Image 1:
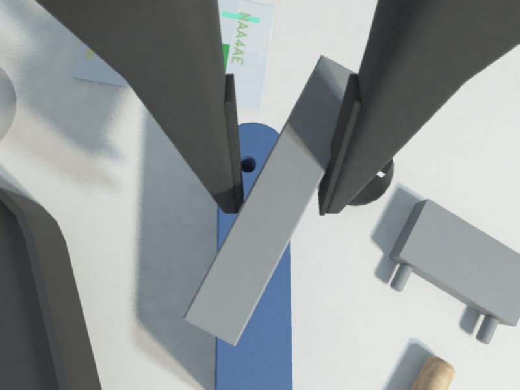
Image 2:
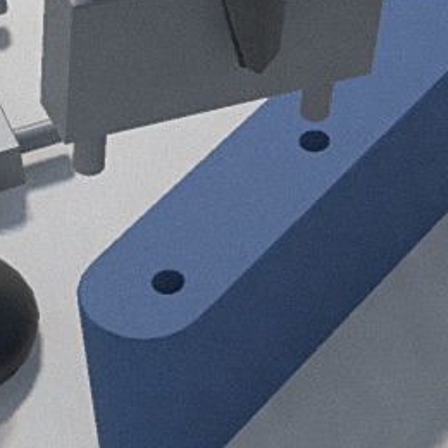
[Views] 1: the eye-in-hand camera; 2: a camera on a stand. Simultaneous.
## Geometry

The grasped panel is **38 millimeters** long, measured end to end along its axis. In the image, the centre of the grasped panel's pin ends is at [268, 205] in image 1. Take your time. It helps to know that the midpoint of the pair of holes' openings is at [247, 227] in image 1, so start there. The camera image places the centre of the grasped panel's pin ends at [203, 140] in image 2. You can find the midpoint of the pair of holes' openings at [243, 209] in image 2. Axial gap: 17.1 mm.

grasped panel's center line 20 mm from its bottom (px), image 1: [272, 202]
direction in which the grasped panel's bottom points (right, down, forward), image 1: [-0.04, 0.05, 1.00]
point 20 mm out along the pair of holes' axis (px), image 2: [237, 124]
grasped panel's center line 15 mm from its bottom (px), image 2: [211, 69]
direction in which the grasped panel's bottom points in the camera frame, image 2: [-0.15, 0.72, 0.68]
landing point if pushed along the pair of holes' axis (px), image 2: [209, 212]
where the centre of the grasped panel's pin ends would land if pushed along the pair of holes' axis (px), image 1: [261, 214]
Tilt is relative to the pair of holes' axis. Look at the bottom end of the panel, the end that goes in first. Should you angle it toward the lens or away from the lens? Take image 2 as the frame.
away
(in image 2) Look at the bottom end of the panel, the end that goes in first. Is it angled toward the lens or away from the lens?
toward
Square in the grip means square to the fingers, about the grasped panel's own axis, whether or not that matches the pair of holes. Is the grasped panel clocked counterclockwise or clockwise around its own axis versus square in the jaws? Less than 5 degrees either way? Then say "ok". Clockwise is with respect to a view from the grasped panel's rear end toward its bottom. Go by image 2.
clockwise
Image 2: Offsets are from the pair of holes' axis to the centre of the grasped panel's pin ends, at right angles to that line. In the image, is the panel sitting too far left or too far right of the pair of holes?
Left
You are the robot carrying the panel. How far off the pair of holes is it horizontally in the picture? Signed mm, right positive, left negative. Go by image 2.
-5.7 mm
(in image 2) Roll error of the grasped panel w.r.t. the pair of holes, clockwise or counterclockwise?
clockwise
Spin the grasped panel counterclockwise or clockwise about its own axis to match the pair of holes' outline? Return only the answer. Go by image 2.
counterclockwise
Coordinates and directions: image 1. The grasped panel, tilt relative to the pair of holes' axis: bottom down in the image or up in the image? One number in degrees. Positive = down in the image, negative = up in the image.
-7.0
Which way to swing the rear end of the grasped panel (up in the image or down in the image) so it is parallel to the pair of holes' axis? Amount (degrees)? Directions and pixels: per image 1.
7.0 degrees up
